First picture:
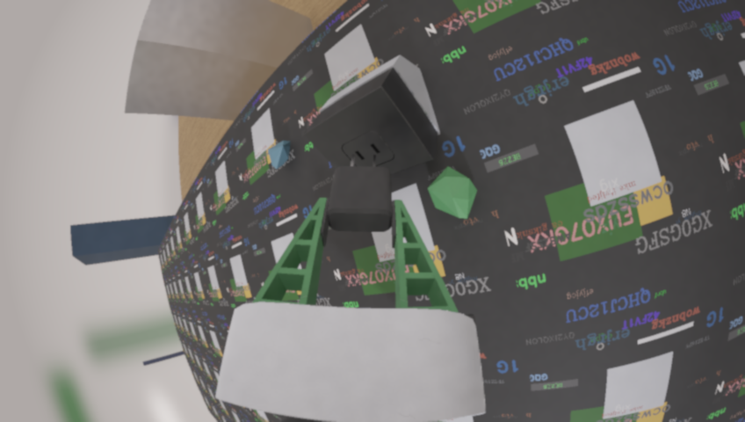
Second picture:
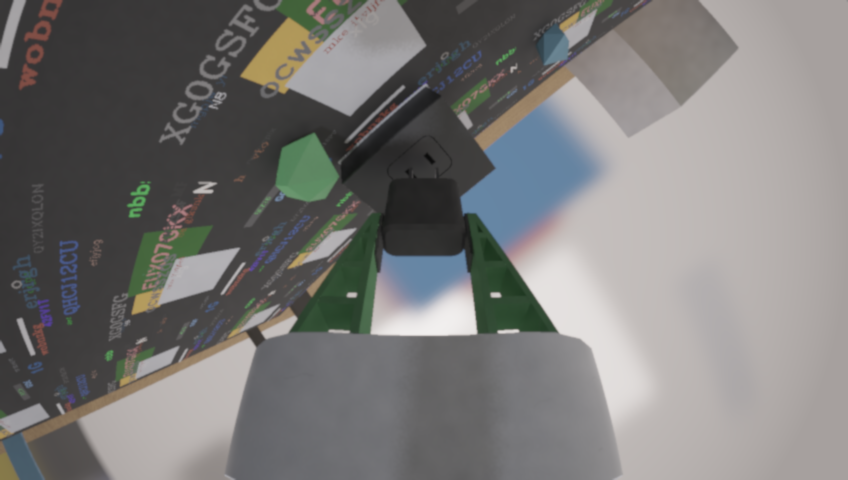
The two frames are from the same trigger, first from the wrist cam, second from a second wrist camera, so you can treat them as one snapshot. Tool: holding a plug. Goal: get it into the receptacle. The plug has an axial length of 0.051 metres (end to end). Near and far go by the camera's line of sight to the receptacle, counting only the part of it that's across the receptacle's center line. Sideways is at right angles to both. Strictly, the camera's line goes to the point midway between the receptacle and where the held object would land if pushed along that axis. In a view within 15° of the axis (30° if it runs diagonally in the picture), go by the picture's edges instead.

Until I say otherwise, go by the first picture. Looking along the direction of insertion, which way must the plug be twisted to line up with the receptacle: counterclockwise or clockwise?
counterclockwise
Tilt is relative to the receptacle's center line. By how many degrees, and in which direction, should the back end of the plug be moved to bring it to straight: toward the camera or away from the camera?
9.7°, away from the camera
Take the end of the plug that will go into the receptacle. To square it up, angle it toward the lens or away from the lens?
Toward the lens
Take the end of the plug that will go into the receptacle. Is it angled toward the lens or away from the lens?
Away from the lens
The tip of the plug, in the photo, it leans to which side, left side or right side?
left
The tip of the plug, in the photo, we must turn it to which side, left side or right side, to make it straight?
right
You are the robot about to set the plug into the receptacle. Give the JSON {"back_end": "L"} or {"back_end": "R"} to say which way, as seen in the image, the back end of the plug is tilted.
{"back_end": "R"}
